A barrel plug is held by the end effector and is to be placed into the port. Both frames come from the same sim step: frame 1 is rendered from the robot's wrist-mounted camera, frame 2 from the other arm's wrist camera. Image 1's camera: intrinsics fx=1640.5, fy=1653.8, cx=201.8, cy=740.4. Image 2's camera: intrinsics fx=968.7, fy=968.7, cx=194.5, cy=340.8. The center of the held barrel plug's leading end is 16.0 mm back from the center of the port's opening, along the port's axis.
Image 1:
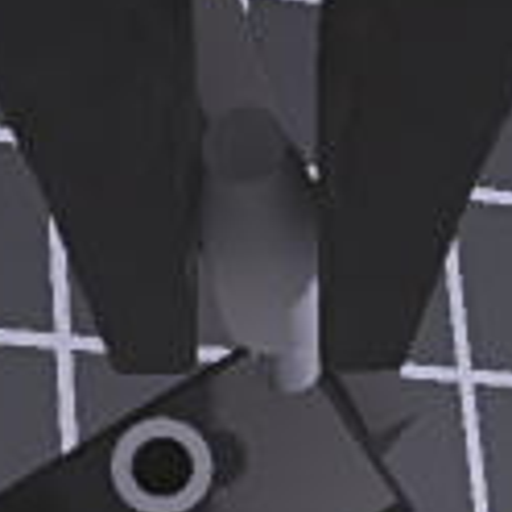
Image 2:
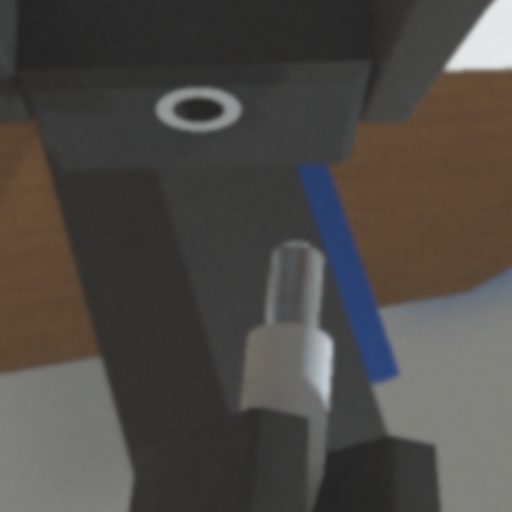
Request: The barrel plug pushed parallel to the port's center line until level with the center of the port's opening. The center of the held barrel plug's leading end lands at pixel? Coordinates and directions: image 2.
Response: (294,119)
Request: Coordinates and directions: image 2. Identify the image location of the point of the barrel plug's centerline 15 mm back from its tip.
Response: (286,377)
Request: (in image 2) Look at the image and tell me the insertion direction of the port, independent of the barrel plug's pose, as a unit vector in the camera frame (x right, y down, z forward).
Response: [0.01, -0.96, 0.27]
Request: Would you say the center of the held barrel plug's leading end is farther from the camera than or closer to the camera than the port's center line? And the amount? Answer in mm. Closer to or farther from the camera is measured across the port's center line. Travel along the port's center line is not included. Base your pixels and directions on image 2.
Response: farther, 2.6 mm
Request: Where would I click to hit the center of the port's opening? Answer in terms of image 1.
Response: (162,467)
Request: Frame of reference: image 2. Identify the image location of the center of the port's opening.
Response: (198,109)
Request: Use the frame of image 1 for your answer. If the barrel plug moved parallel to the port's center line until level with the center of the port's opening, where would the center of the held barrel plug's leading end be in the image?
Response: (273,431)
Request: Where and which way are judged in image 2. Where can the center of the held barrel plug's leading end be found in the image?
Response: (297,251)
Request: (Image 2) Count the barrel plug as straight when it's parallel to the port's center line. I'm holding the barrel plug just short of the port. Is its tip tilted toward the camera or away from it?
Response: Away from the camera.
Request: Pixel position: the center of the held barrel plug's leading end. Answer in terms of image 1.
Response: (289,367)
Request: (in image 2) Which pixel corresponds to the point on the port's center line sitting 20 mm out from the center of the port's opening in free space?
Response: (197,279)
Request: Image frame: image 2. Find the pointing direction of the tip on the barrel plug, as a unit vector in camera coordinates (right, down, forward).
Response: [0.12, -0.89, 0.43]
